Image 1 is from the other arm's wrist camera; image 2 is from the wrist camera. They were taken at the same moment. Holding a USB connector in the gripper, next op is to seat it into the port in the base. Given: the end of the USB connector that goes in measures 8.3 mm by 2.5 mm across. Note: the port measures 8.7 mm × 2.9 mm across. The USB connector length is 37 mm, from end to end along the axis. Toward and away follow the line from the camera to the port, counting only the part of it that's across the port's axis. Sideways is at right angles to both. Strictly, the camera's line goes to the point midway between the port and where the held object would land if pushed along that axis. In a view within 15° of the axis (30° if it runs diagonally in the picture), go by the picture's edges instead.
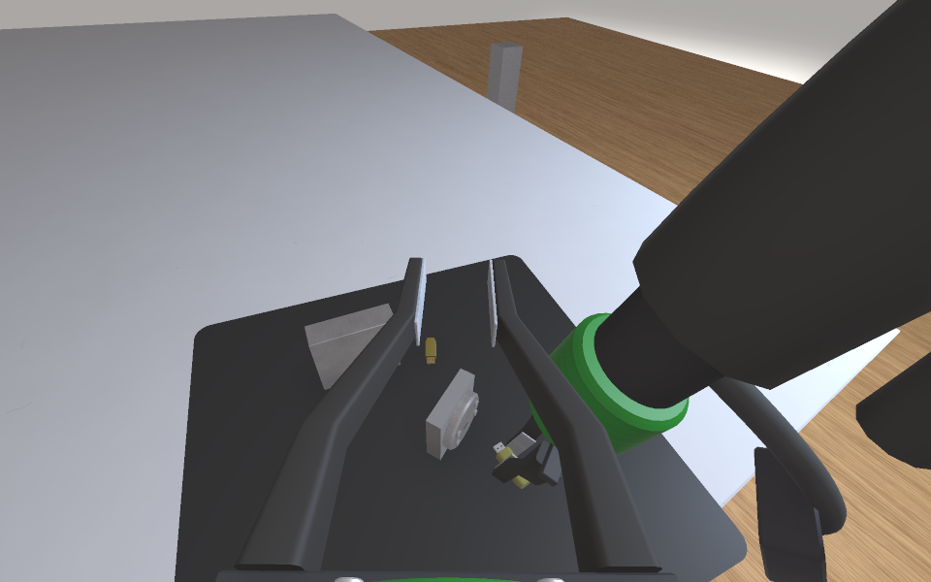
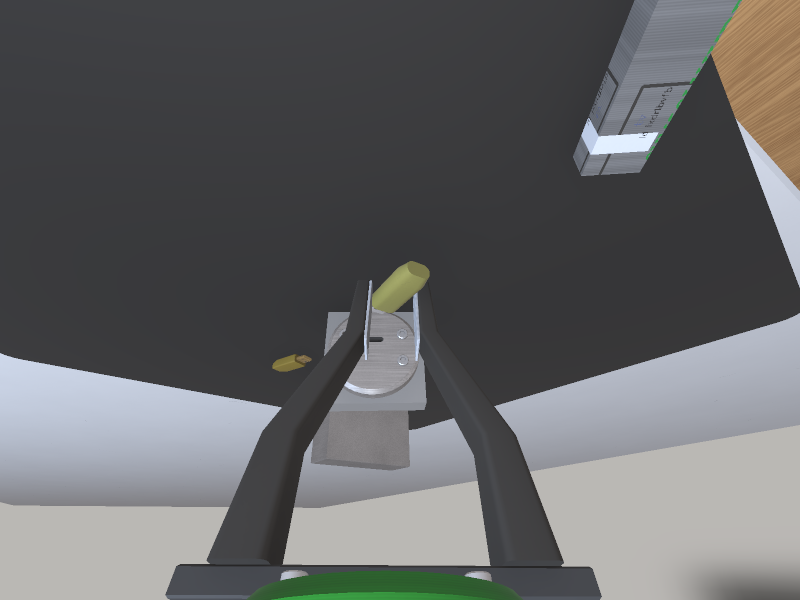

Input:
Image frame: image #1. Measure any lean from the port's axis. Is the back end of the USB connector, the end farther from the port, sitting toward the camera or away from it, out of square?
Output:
Toward the camera

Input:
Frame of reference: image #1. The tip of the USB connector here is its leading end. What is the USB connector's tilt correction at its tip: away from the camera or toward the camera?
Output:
The tip needs 15° toward the camera.

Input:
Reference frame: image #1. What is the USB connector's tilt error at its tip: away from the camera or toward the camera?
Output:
The tip is off by 15° away from the camera.

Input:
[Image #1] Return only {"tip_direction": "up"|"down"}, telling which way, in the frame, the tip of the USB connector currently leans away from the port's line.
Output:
{"tip_direction": "up"}

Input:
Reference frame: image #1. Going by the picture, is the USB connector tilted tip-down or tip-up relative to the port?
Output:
tip-up

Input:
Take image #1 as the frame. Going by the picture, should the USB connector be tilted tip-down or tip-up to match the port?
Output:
tip-down

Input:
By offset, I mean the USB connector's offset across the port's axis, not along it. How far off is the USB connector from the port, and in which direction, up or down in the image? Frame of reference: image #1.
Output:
1 mm down

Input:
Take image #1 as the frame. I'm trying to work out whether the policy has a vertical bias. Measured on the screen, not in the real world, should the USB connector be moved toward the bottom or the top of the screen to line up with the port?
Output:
Top

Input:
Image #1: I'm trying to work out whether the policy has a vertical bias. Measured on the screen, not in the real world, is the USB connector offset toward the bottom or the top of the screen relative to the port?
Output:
Bottom
